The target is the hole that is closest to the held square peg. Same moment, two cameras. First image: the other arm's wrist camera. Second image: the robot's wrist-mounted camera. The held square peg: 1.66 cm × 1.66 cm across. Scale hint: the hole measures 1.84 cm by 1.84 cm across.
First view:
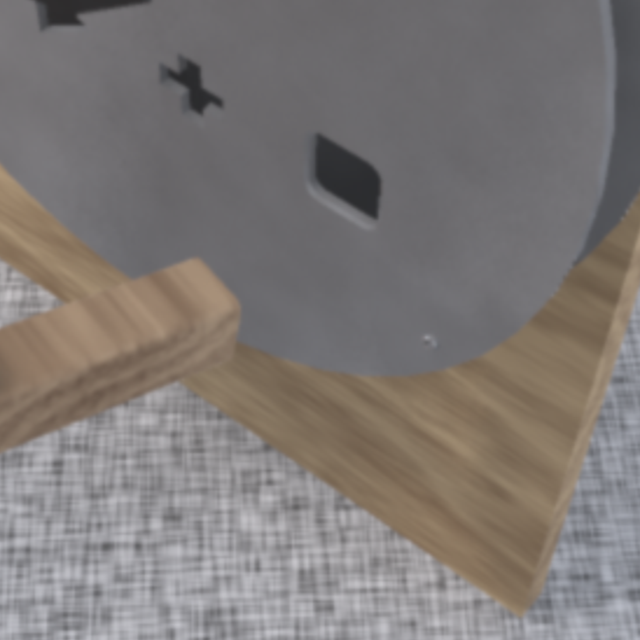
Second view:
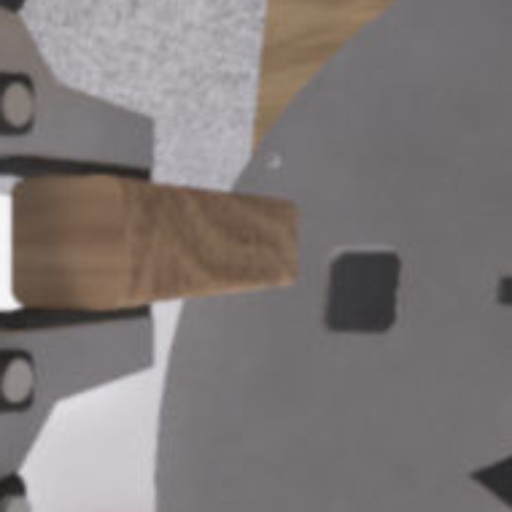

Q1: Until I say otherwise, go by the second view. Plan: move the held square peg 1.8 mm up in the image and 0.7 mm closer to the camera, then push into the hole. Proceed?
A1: Not yet. That move goes the wrong way. Tilt the held square peg's tail end 7.0° up in the image and 18.3° farther from the camera, pivoting on its tip. Shift the held square peg 1.8 mm down in the image and 0.7 mm closer to the camera. Then push it straight in.
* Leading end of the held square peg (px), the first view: (212,309)
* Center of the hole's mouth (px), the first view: (342,182)
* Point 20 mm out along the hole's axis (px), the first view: (281,238)
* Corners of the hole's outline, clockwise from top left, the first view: (308,129), (379,172), (374,232), (306,191)
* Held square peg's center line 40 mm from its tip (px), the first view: (34,377)
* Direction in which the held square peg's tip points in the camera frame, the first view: [0.79, -0.35, 0.50]
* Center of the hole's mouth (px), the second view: (359,289)
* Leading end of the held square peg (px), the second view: (256,242)
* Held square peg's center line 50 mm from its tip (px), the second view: (138,242)
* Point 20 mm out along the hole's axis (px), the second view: (313,272)
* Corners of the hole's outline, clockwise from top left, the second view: (328,250), (399,248), (393,330), (321,328)
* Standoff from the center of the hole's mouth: 41.5 mm
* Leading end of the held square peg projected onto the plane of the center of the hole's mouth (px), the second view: (359,281)
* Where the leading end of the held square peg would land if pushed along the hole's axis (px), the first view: (342,188)
